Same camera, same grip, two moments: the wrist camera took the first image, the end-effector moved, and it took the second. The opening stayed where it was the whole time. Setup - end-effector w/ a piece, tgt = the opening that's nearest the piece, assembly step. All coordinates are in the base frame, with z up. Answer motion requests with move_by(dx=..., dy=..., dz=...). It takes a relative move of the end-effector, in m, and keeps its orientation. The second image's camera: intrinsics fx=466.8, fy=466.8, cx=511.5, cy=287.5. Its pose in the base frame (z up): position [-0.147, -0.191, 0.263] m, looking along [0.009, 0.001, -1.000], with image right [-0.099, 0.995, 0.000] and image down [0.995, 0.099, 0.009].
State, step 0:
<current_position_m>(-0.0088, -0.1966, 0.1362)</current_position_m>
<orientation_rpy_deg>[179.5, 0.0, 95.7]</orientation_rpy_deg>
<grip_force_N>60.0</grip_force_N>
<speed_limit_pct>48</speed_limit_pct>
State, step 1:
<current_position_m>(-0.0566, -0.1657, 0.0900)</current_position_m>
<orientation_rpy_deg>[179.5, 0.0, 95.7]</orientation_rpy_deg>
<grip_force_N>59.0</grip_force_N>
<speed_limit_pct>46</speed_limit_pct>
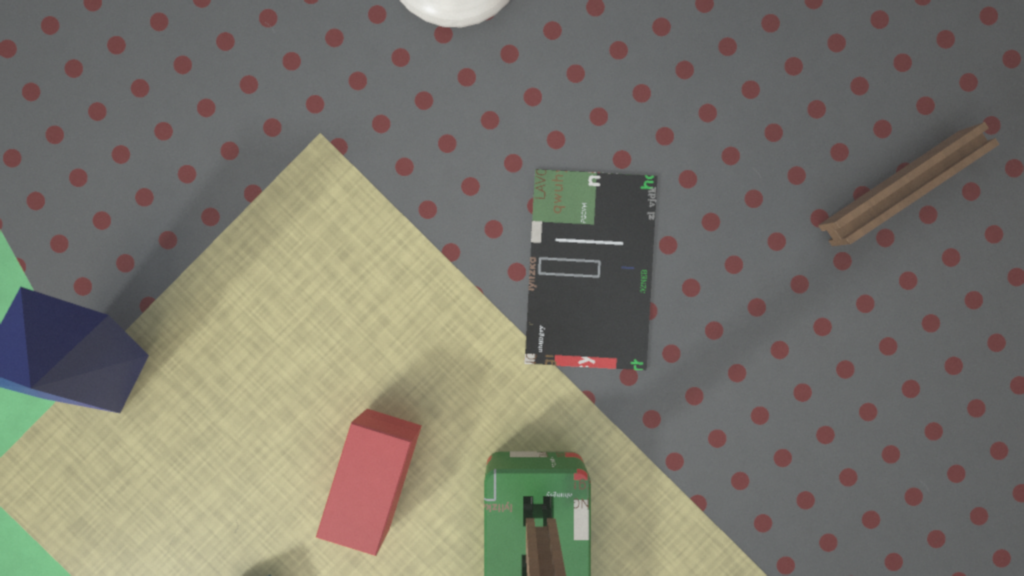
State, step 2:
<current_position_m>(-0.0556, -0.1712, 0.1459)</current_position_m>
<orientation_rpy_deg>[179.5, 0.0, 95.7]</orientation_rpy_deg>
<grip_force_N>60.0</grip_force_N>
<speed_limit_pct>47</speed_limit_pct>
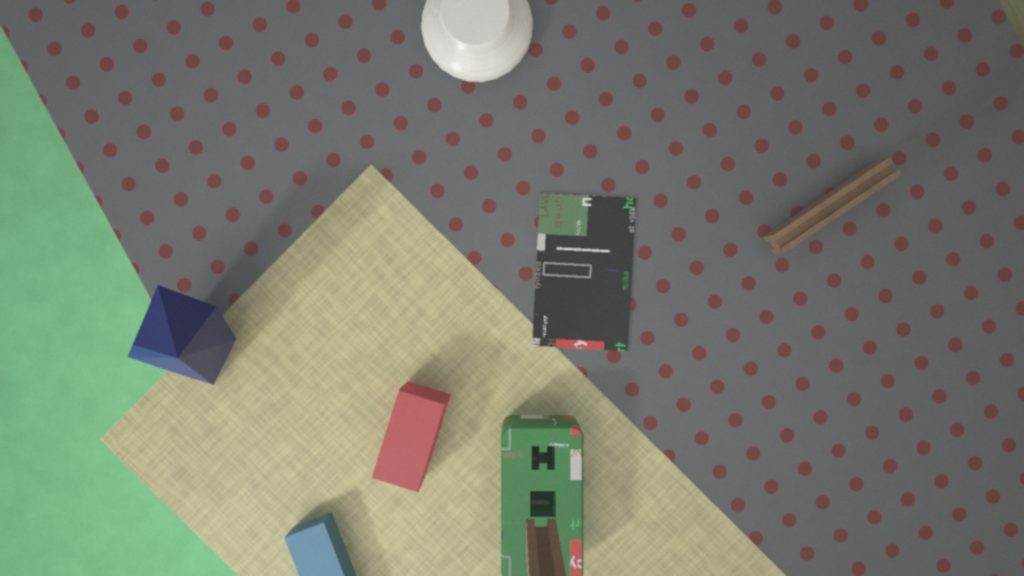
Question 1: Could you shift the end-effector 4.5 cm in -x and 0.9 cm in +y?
move_by(dx=-0.0450, dy=0.0090, dz=0.0000)
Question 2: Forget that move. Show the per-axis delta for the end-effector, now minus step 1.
(0.0010, -0.0055, 0.0559)
